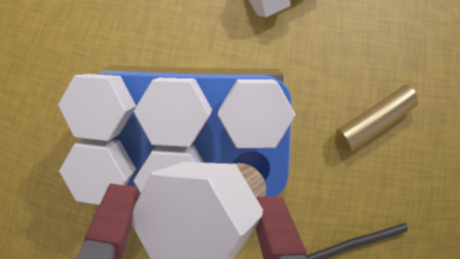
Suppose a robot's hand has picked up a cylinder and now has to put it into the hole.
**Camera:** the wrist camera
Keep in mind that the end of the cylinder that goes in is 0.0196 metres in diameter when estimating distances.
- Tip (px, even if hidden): [242, 187]
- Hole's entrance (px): [251, 169]
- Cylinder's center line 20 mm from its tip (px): [220, 202]
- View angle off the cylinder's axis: 25 deg
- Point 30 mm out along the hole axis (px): [254, 188]
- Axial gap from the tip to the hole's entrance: 54 mm
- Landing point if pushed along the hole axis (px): [238, 152]

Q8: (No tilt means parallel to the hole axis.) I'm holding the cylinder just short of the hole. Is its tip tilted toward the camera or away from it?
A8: Away from the camera.

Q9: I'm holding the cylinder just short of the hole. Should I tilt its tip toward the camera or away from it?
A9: Toward the camera.

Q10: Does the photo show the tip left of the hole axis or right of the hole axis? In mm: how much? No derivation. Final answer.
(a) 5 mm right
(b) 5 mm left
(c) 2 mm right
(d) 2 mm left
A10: b

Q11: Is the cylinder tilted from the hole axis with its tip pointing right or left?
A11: Right

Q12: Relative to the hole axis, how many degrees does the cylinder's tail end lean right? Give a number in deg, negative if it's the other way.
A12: -21

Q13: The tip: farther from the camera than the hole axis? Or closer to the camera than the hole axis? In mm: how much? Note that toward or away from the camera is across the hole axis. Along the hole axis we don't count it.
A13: 10 mm closer
